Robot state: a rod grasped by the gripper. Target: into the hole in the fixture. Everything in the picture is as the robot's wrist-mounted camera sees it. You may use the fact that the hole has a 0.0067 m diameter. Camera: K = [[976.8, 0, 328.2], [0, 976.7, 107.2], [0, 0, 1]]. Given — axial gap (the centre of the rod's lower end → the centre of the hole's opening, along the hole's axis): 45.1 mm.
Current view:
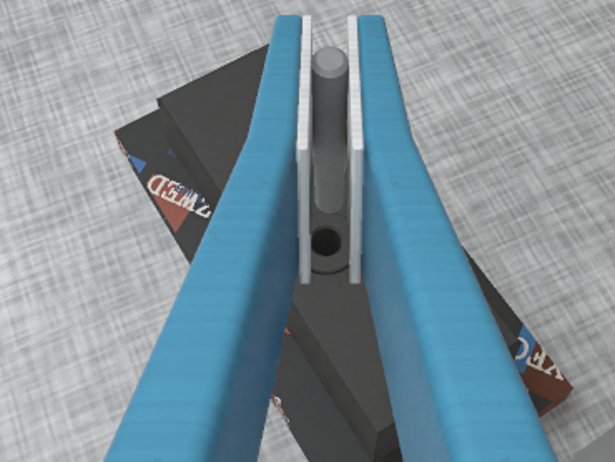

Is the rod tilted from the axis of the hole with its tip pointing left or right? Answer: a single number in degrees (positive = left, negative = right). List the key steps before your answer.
Tip at [329, 201]
30 mm back along its center line: [329, 113]
If it were straight, that would be at [329, 105]
The difference has a component of 0.0 px left
At about 6.77 px/mm, that's 0.0 / 6.77 = 0.0 mm
Its top leans asin(0.0 / 30) = 0° that way
Answer: 0
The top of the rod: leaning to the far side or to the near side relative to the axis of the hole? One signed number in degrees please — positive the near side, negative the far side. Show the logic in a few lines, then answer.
If it were straight, the rod would be seen about 28° from end-on
It's seen about 26° from end-on
Its top leans 28 - 26 = 2° to the near side, so its tip points to the far side
Answer: +2
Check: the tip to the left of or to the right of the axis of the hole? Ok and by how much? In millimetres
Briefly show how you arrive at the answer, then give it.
Tip at [329, 201], hole at [326, 241]
Gap along the axis ≈ 45.1 mm
Pushed straight in, it lands at [329, 302]
Its miss has a component of 3.4 px right
Scale that way ≈ 4.63 px/mm
Offset = 3.4 / 4.63 = 0.7 mm
Answer: right, 0.7 mm
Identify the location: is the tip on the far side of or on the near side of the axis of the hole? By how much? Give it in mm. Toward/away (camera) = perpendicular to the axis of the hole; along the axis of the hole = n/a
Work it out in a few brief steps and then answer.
Tip at [329, 201], hole at [326, 241]
Gap along the axis ≈ 45.1 mm
Pushed straight in, it lands at [329, 302]
Its miss has a component of 61.7 px to the near side
Scale that way ≈ 4.28 px/mm
Offset = 61.7 / 4.28 = 14.4 mm
Answer: near side, 14.4 mm
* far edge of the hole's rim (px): [326, 227]
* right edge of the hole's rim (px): [341, 241]
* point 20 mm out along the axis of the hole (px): [325, 197]
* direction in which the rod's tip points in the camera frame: [0.00, 0.52, 0.86]
